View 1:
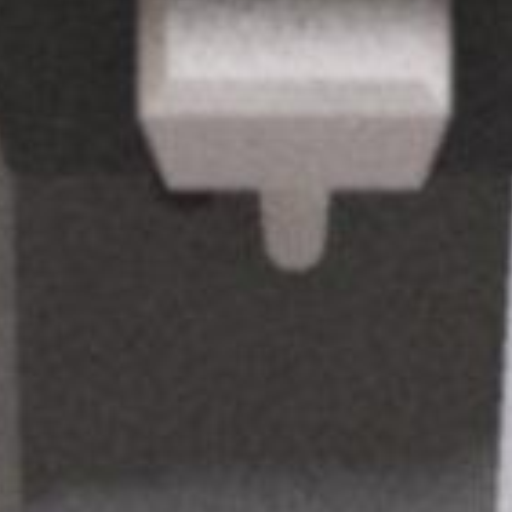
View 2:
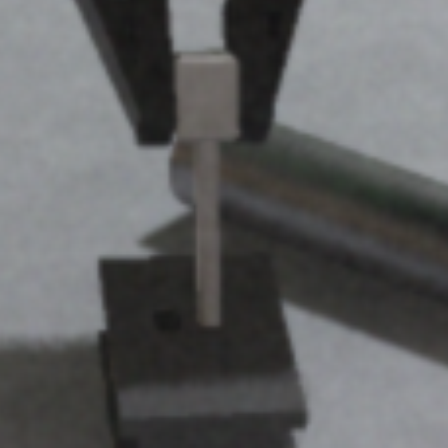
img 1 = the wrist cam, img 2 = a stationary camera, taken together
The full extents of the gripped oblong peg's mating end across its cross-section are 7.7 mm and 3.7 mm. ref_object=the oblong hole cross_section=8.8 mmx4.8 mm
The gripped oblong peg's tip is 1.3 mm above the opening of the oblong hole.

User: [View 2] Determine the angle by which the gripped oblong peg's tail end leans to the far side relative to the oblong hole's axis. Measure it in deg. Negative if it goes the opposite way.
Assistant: 16.9
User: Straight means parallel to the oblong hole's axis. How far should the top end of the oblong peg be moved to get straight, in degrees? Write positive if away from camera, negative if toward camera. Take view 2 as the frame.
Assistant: -16.9°
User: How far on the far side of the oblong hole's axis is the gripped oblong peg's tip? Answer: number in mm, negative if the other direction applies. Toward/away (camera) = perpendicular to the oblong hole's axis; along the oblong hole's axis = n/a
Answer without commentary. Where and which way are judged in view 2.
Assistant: -3
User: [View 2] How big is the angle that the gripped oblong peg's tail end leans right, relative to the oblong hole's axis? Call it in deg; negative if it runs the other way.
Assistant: -2.0
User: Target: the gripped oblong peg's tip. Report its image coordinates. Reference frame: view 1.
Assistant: [294, 208]
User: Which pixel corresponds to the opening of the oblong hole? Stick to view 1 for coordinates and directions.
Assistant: [183, 142]
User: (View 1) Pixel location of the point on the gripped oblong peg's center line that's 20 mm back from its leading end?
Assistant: [294, 139]
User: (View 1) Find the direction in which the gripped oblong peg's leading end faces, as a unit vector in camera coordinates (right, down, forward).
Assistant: [0.00, 0.01, 1.00]
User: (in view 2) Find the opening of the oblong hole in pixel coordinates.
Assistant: [168, 320]
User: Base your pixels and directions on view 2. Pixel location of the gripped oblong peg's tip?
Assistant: [209, 322]
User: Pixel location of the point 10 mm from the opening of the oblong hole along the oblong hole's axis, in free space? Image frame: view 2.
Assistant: [168, 271]
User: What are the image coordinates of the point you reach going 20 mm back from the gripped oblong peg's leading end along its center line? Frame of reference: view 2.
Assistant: [207, 214]
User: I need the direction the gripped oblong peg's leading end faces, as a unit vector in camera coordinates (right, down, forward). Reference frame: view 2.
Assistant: [0.01, 0.99, 0.13]
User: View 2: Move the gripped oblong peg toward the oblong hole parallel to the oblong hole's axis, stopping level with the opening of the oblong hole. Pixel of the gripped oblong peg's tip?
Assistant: [209, 328]
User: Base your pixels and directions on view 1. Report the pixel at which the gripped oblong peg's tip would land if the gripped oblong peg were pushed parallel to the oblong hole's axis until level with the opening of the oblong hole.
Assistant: [294, 206]
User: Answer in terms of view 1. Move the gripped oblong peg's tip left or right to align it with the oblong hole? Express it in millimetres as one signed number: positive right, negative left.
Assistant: -7
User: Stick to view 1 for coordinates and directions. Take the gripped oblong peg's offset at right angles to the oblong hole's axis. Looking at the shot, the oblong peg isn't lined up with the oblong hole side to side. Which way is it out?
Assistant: Right
